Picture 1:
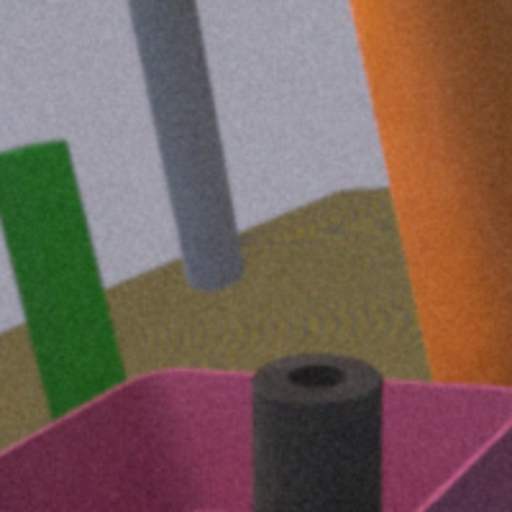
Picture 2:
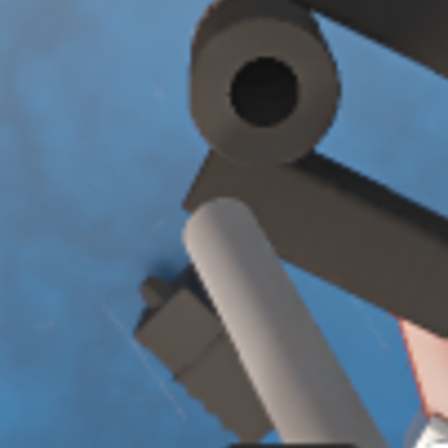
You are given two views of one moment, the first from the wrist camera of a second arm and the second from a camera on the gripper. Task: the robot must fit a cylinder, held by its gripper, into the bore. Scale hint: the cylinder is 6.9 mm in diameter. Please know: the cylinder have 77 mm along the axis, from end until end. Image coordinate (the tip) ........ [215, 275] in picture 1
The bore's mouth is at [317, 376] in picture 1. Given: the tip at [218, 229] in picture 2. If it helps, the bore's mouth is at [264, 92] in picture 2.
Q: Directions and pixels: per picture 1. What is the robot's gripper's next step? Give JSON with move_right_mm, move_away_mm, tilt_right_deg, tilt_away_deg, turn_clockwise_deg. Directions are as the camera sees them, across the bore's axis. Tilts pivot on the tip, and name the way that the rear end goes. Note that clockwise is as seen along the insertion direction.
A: {"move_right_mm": 12.0, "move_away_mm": 0.1, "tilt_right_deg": 8, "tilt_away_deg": 19, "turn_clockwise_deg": 0}
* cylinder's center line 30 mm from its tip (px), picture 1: [170, 44]
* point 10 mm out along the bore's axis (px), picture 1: [317, 295]
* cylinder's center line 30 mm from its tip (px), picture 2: [311, 400]
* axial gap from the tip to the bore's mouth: 12.7 mm
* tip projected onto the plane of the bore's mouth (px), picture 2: [218, 199]
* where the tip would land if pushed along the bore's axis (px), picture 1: [217, 378]
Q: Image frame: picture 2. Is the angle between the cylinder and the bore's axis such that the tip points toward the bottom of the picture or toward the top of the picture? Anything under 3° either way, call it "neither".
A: up
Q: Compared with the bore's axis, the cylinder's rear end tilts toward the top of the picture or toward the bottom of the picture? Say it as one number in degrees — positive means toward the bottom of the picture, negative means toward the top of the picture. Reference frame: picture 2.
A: 15
